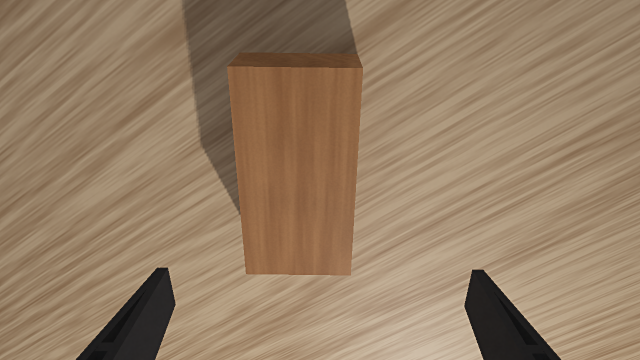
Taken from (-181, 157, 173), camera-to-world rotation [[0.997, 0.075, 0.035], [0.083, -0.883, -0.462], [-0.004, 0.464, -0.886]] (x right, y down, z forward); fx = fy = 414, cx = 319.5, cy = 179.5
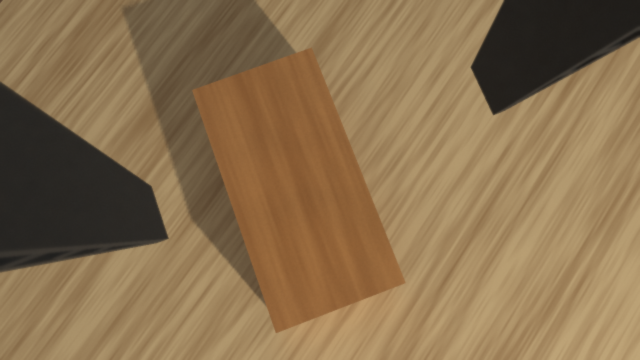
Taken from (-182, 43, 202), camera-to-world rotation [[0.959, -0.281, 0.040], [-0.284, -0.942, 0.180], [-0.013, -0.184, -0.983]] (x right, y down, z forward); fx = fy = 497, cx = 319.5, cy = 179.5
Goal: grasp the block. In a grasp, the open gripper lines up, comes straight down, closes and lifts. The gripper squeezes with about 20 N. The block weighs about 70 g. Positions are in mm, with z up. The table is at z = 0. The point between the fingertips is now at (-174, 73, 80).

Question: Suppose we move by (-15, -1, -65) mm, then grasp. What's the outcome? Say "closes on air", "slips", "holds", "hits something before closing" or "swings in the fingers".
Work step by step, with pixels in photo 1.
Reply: Open fingertips: (185, 183) and (386, 184)
Their height above the table: 15 mm
Way in: clear.
The fingers overlap it by 11 mm from their tips.
Width at the pads: 47 mm
Once gripped, the pads press on it head-on.
Weight: about 70 g
Center of mass: (298, 170), 5 mm horizontally from the middle of where it's gripped
The pads can hold that.
Answer: holds
